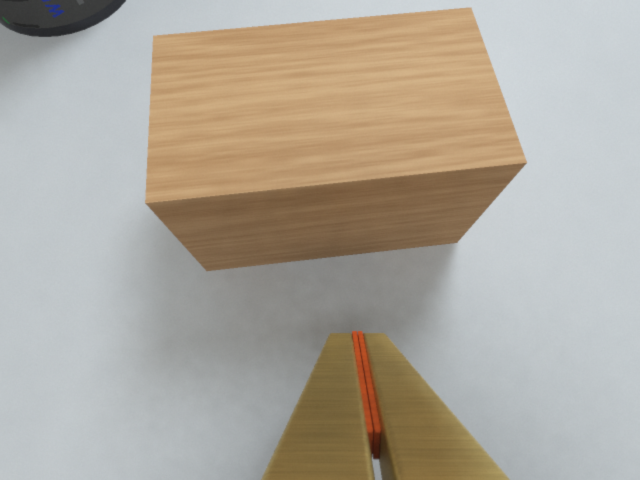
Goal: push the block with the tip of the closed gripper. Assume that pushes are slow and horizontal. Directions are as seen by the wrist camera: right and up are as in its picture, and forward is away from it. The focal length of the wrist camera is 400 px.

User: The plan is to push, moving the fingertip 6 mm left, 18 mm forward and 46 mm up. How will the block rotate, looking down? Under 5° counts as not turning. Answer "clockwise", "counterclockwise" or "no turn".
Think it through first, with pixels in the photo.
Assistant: The push goes from [356, 341] to [334, 188].
In the photo, it goes mostly up.
The center of mass is at [325, 152].
The push's line passes through the center of mass.
Pushing up, through the center of mass, slides it with almost no turn.
Answer: no turn

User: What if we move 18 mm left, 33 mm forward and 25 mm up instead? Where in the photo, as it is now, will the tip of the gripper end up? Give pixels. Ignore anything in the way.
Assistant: [299, 250]

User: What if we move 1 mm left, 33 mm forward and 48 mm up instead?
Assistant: [344, 187]

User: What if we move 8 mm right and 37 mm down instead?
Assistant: [386, 474]
